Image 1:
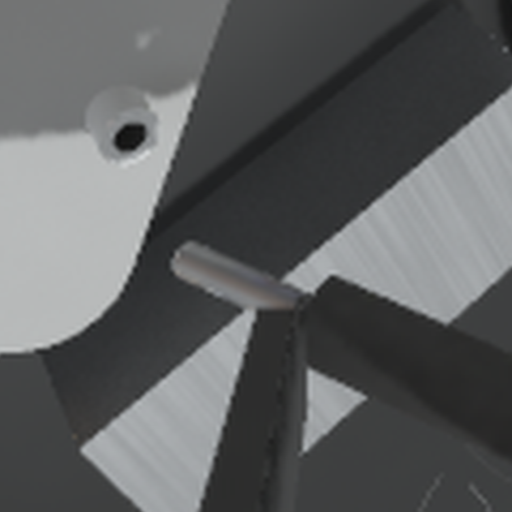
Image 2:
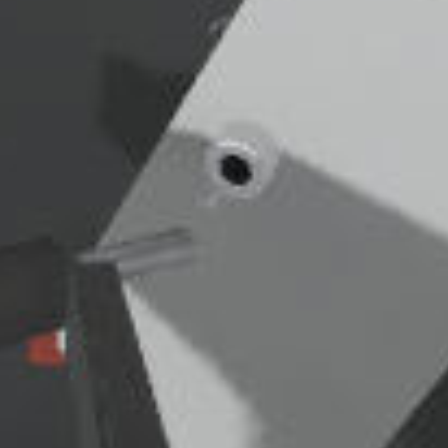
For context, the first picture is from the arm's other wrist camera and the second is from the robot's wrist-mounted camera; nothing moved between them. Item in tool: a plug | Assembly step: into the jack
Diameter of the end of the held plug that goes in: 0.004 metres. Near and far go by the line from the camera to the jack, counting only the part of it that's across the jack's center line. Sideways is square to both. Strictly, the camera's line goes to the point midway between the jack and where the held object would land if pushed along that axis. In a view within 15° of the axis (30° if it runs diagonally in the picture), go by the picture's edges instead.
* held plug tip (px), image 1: (180, 256)
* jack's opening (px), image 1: (130, 136)
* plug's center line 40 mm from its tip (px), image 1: (505, 405)
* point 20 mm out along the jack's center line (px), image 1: (188, 232)
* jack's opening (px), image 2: (235, 169)
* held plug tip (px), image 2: (189, 244)
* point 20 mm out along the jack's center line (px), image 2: (179, 254)
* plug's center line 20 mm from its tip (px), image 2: (37, 286)
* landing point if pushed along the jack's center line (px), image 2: (246, 157)
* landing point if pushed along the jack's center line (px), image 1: (121, 155)

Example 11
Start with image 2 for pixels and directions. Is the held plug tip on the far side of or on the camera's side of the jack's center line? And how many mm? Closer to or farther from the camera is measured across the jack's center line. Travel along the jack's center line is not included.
camera's side, 2.6 mm

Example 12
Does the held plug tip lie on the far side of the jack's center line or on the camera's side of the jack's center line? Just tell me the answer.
camera's side

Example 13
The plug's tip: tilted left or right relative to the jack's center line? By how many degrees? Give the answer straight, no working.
right, 30°

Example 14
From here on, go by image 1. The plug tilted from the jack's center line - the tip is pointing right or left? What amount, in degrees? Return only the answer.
left, 28°

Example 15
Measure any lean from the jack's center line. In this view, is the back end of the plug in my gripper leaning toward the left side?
No
